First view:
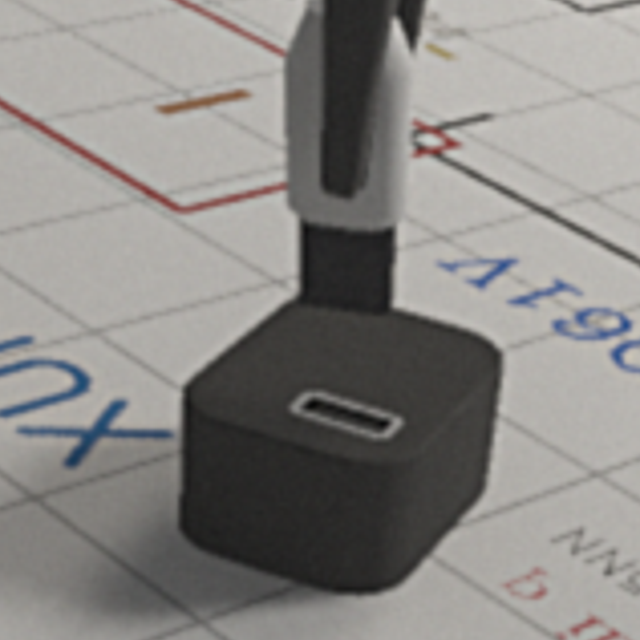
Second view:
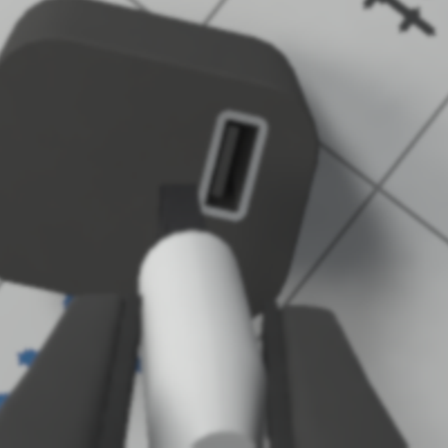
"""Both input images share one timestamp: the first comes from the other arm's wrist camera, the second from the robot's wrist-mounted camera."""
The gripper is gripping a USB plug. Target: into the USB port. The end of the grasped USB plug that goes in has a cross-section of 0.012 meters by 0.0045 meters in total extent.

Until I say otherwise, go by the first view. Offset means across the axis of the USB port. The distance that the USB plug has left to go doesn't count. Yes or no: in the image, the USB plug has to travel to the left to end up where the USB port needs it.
No
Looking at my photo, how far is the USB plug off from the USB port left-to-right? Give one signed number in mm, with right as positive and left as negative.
-1.2 mm
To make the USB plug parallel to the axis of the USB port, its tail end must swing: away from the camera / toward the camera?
away
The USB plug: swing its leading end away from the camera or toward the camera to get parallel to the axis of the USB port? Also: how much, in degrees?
toward, 5°
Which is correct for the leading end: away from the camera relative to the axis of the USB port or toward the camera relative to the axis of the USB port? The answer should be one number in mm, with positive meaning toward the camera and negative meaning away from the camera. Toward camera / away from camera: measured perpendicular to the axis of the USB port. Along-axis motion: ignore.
-7.9
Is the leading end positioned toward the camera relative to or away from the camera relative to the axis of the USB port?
away
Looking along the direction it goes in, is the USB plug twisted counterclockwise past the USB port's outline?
Yes.
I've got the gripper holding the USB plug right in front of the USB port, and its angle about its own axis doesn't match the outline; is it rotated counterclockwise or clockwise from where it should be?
It's rotated 12° counterclockwise from where it should be.
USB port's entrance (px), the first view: (346, 415)
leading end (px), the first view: (346, 303)
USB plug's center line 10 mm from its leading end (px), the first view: (347, 224)
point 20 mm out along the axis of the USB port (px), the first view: (359, 257)
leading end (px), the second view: (175, 229)
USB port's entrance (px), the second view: (232, 165)
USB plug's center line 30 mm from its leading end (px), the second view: (210, 436)
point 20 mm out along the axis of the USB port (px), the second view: (245, 252)
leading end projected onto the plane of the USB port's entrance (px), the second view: (174, 184)
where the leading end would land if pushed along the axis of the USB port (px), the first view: (339, 386)
